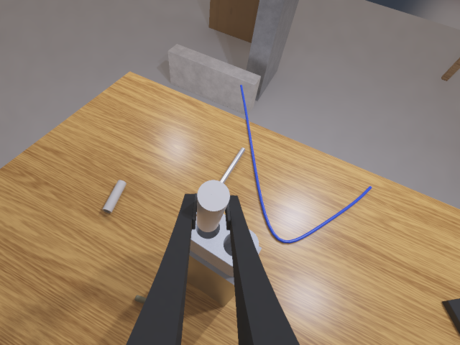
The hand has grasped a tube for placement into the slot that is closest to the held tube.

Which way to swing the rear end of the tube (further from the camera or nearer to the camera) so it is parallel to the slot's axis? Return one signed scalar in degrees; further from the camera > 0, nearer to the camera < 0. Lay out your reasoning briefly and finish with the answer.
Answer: Tip at x=207, y=221
50 mm back along its center line: x=212, y=200
If it were straight, that would be at x=212, y=183
The difference has a component of 15.7 px nearer to the camera
At about 1.68 px/mm, that's 15.7 / 1.68 = 9.3 mm
Its rear end leans asin(9.3 / 50) = 11° that way, so its tip points further from the camera
=> 11

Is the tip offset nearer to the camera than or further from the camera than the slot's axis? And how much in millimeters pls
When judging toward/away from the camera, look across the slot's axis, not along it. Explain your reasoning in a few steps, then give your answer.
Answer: Tip at x=207, y=221, slot at x=208, y=227
Gap along the axis ≈ 24.8 mm
Pushed straight in, it lands at x=206, y=233
Its miss has a component of 6.8 px nearer to the camera
Scale that way ≈ 1.23 px/mm
Offset = 6.8 / 1.23 = 5.5 mm
=> 5.5 mm nearer
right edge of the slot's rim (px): x=220, y=228
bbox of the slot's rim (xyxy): [195, 215, 220, 238]
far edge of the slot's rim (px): x=209, y=215
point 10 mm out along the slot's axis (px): x=208, y=222
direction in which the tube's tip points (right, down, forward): [-0.13, 0.39, 0.91]
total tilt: 11°
